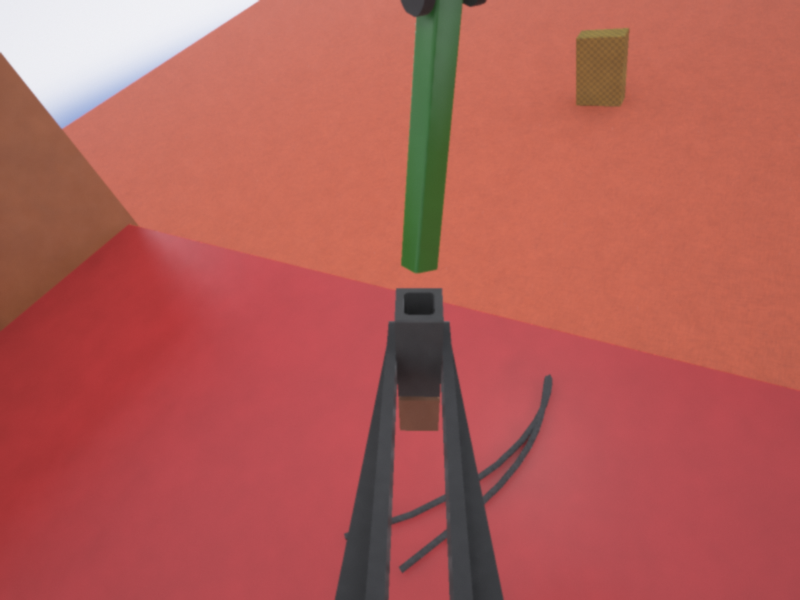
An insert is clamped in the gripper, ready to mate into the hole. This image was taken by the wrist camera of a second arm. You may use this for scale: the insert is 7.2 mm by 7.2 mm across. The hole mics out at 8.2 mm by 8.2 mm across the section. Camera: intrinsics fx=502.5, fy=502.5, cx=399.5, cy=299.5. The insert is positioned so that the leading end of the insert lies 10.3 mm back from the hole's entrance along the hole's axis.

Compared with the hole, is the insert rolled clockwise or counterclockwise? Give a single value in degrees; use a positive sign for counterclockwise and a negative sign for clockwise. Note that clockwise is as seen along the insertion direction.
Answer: 36

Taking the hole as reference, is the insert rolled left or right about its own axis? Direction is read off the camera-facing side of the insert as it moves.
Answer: right

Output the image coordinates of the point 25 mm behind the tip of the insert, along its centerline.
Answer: [426, 166]

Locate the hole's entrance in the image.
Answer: [419, 303]

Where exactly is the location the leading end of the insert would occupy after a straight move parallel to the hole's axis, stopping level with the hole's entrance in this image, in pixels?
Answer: [419, 295]

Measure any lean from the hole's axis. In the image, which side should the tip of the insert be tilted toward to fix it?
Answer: Right

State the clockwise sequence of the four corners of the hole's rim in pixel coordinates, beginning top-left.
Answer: [403, 292], [434, 292], [434, 314], [403, 314]

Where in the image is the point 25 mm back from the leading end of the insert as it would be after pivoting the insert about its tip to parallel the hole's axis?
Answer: [419, 181]

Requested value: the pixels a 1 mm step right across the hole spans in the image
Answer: 3.8

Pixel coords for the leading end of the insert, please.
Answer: [419, 267]

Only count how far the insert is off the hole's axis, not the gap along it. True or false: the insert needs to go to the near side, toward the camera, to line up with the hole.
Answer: True

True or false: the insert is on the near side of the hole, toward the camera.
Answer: False

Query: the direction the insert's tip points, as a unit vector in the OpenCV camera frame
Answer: [-0.06, 0.91, 0.41]

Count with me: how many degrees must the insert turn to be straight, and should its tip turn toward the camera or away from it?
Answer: 21 degrees, away from the camera.

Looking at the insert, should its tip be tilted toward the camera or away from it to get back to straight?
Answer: away
